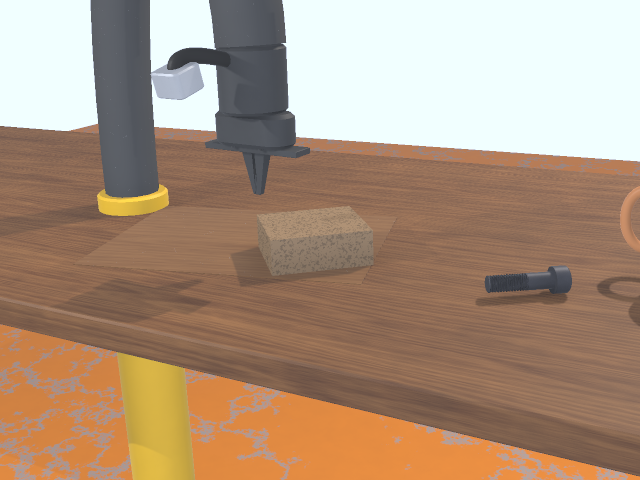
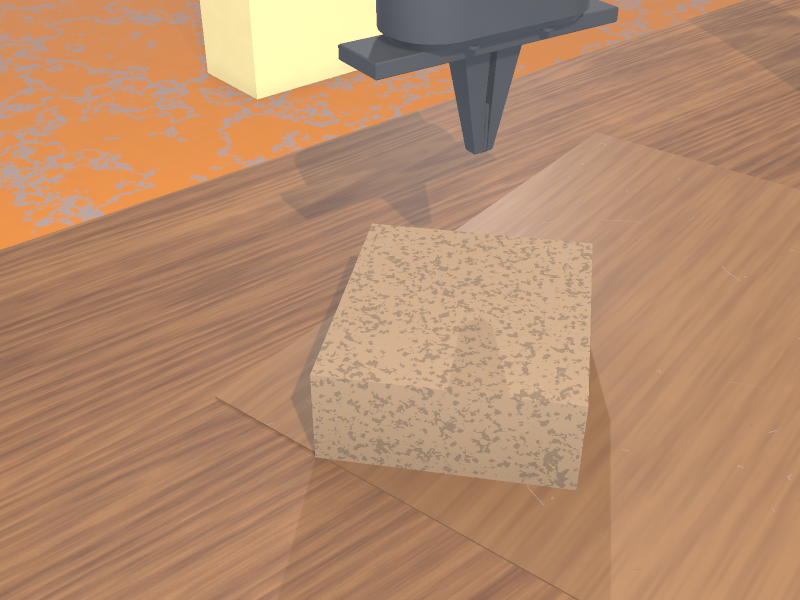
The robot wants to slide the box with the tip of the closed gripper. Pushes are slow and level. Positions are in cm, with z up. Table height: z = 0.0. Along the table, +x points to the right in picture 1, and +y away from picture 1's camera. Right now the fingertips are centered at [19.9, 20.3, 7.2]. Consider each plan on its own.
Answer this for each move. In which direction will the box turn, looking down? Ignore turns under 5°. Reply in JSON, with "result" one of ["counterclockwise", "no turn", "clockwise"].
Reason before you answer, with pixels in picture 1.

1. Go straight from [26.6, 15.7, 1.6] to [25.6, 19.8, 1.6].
Center of mass: [313, 238]
Path: [327, 261] to [317, 247]
The line of the push goes through the center of mass.
That leaves almost no lever to turn it.
Answer: {"result": "no turn"}

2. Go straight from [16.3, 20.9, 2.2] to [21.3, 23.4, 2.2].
Center of mass: [313, 238]
Path: [226, 240] to [276, 232]
Looking along the push, its line passes 3.2 cm left of the center of mass.
Pushing on the left turns it clockwise.
Answer: {"result": "clockwise"}

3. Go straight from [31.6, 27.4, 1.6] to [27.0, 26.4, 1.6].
Center of mass: [313, 238]
Path: [371, 223] to [330, 227]
Looking along the push, its line passes 4.0 cm right of the center of mass.
Pushing on the right turns it counterclockwise.
Answer: {"result": "counterclockwise"}

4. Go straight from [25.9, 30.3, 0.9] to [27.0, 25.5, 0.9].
Center of mass: [313, 238]
Path: [320, 222] to [330, 235]
Looking along the push, its line passes 2.6 cm left of the center of mass.
Pushing on the left turns it clockwise.
Answer: {"result": "clockwise"}

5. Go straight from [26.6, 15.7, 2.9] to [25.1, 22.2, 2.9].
Center of mass: [313, 238]
Path: [327, 247] to [312, 227]
The line of the push goes through the center of mass.
That leaves almost no lever to turn it.
Answer: {"result": "no turn"}
